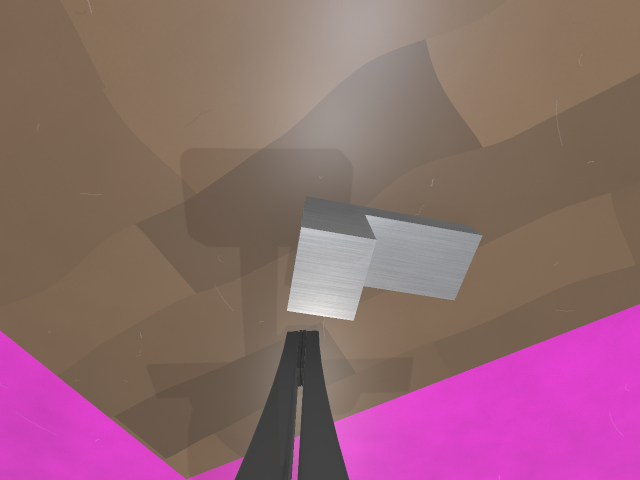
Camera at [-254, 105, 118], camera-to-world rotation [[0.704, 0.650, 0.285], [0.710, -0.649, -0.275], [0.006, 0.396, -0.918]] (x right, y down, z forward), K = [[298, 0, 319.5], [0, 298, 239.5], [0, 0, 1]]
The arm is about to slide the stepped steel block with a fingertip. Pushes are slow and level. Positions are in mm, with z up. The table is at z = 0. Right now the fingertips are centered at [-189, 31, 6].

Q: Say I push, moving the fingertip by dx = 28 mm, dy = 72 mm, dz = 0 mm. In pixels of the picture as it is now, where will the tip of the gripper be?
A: [463, 281]

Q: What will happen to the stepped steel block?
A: It slides, and turns counterclockwise by about 15° (seen from above).

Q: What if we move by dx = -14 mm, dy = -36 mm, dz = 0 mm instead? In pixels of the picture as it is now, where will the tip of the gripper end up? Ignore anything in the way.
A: [232, 362]

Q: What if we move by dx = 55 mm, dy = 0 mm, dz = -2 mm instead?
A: [377, 392]

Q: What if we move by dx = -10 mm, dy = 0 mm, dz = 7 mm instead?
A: [287, 337]

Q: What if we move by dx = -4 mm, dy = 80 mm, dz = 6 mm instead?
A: [441, 225]
